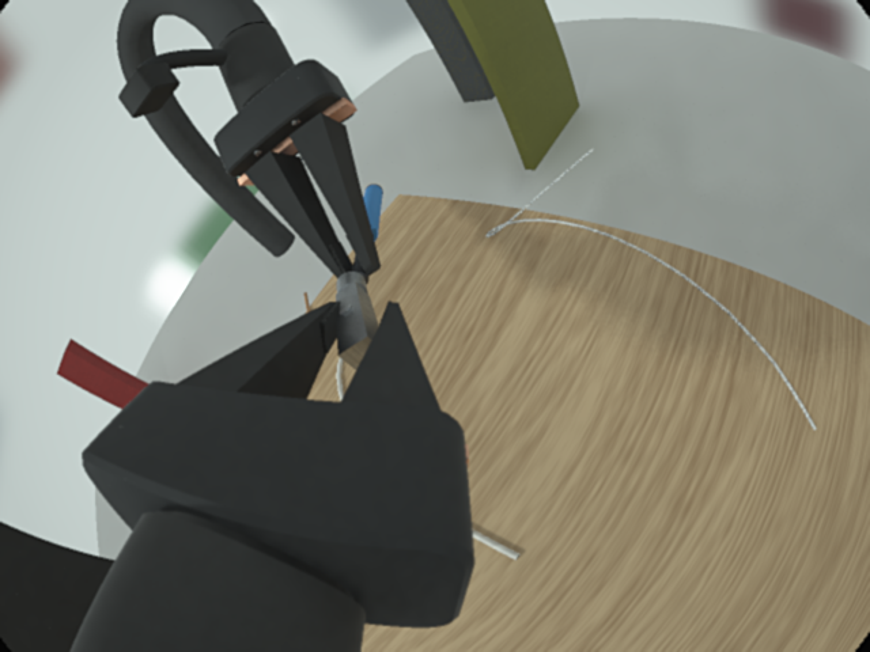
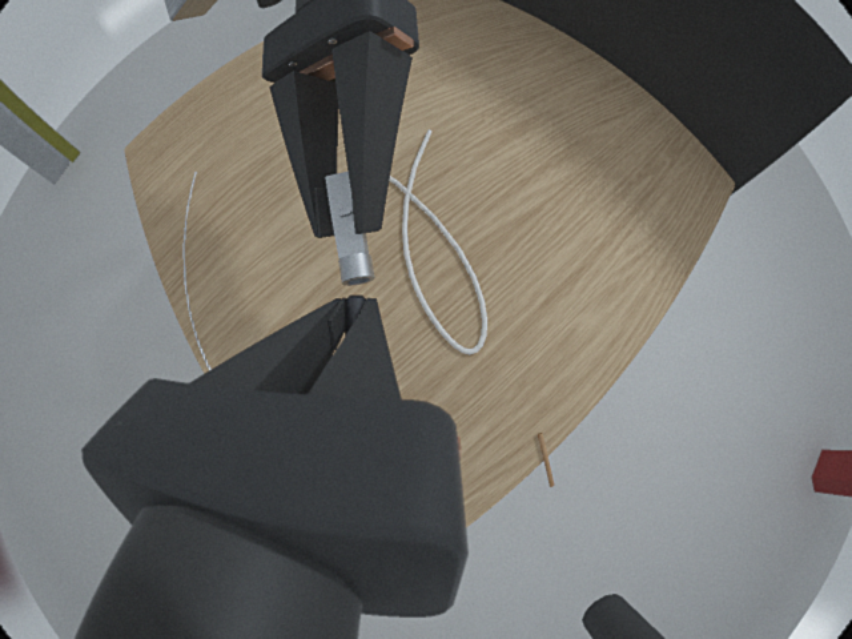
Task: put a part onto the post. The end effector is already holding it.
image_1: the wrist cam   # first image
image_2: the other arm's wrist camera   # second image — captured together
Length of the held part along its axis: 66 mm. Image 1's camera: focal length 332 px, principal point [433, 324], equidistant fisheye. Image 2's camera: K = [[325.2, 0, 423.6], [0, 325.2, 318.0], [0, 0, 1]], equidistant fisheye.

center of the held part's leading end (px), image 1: [350, 284]
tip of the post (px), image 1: [359, 281]
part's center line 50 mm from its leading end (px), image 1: [359, 335]
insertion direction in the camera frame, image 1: [-0.09, -0.69, 0.71]
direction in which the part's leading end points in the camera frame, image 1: [-0.28, -0.63, 0.72]
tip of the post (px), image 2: [356, 295]
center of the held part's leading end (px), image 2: [358, 281]
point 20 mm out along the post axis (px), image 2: [357, 261]
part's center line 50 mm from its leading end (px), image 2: [346, 202]
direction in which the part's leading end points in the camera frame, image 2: [0.20, 0.98, -0.09]
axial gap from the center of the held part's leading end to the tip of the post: 7.4 mm
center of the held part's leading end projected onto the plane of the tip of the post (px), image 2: [358, 294]
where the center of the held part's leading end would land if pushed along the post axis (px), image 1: [352, 277]
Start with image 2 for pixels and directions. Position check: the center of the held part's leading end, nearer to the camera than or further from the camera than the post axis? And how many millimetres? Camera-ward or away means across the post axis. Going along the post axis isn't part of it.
nearer, 5.7 mm
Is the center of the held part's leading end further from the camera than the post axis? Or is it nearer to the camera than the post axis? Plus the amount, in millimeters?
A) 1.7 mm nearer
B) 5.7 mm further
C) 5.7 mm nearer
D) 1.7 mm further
C
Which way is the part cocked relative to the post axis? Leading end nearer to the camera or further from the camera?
nearer
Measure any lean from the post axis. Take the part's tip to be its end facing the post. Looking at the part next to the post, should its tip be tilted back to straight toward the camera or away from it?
Its tip should be tilted back away from the camera.
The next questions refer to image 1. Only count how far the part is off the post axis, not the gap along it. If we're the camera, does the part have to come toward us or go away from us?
away from us
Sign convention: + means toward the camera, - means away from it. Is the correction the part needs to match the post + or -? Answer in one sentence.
The correction is -.
